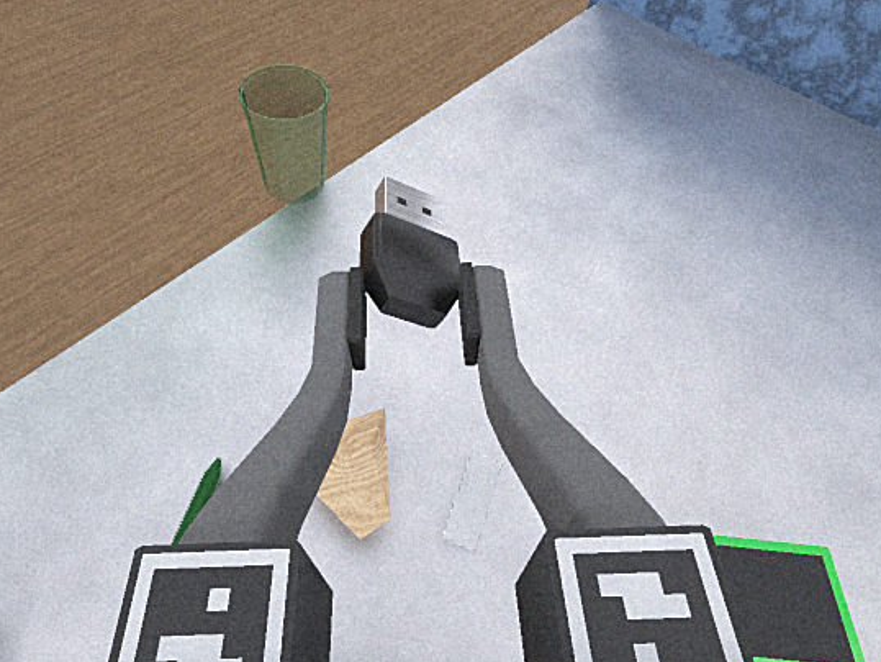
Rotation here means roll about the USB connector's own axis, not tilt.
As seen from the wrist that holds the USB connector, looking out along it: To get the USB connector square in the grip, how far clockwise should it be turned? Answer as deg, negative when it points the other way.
-31
